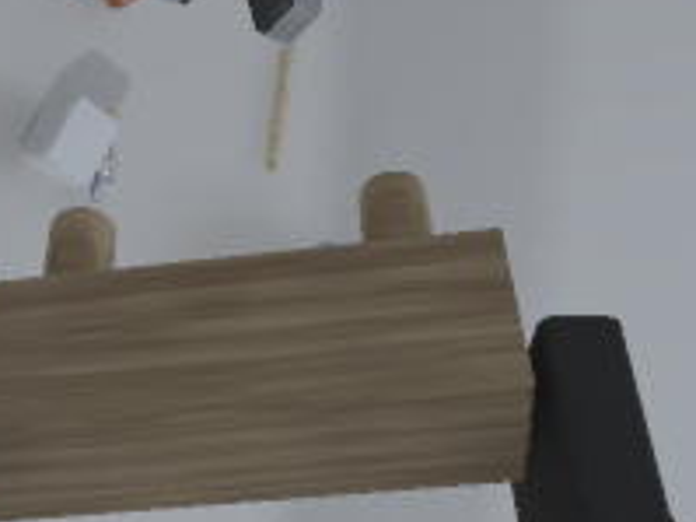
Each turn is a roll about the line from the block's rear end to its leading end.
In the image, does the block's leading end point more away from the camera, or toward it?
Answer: Away

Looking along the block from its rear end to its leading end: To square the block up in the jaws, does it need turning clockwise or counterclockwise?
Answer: Clockwise

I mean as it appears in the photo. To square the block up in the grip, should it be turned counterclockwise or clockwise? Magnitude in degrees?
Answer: Clockwise, 9°

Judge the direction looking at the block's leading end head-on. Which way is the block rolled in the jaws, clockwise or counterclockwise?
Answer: Clockwise
